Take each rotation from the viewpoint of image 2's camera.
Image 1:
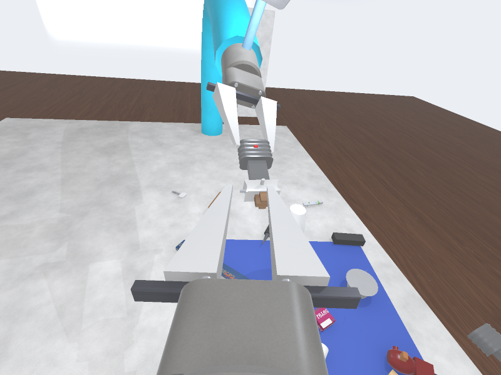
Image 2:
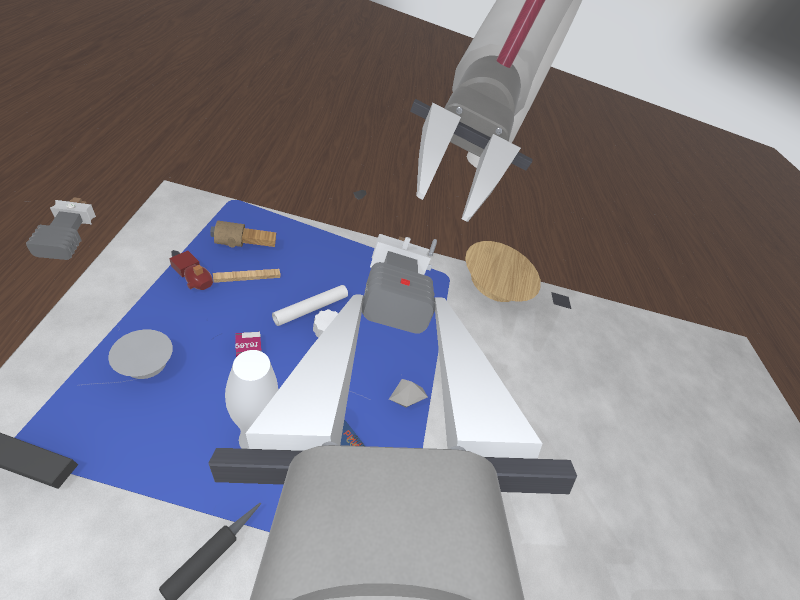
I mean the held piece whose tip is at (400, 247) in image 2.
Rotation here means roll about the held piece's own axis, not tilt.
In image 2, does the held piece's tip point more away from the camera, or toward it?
Away
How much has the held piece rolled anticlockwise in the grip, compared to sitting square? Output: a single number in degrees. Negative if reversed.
-16.4
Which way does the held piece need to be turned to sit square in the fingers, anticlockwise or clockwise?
Anticlockwise
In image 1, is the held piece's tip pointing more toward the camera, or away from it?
Toward
